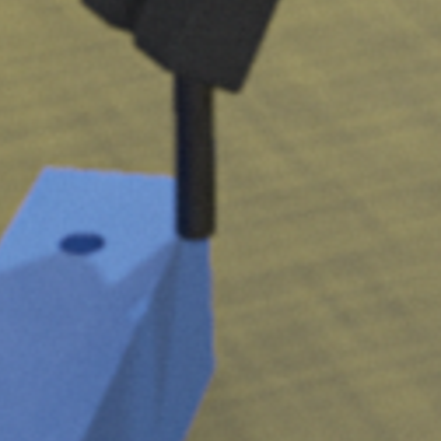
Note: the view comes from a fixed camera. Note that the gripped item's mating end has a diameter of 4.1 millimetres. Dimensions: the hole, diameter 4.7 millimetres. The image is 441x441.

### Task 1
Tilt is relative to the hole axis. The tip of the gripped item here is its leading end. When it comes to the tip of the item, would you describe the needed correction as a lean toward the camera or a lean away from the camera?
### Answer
Away

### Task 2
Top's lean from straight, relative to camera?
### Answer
5° away from the camera.

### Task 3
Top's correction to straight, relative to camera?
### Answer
5° toward the camera.

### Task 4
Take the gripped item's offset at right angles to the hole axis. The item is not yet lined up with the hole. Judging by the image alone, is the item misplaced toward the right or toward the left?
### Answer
Toward the right

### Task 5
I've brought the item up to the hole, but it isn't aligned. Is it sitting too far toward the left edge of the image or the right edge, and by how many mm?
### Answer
The right edge, 10.8 mm
